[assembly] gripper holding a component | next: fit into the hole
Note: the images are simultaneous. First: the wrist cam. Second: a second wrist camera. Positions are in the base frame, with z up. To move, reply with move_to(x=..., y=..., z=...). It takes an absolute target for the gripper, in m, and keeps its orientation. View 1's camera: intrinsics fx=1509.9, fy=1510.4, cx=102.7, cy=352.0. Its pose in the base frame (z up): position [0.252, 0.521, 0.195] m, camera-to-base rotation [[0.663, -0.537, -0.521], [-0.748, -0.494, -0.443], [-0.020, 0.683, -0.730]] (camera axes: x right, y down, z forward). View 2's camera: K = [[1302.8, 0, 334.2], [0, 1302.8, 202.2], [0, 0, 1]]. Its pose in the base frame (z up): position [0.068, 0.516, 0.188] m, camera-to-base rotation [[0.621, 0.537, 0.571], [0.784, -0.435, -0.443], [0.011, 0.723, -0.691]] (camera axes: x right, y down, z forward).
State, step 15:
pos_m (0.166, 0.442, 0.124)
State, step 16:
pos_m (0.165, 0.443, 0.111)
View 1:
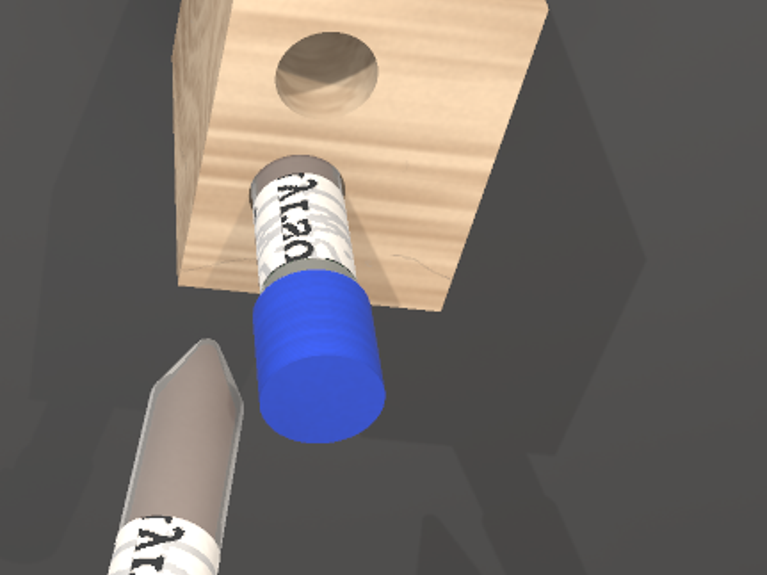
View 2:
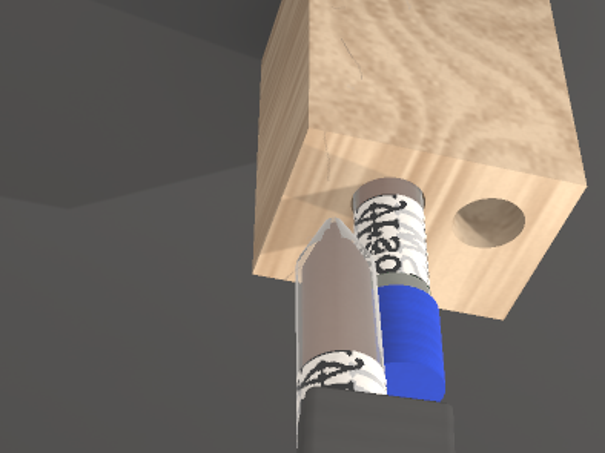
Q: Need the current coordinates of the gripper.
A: (0.165, 0.443, 0.111)

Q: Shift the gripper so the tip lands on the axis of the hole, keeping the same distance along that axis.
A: move_to(x=0.193, y=0.451, z=0.111)
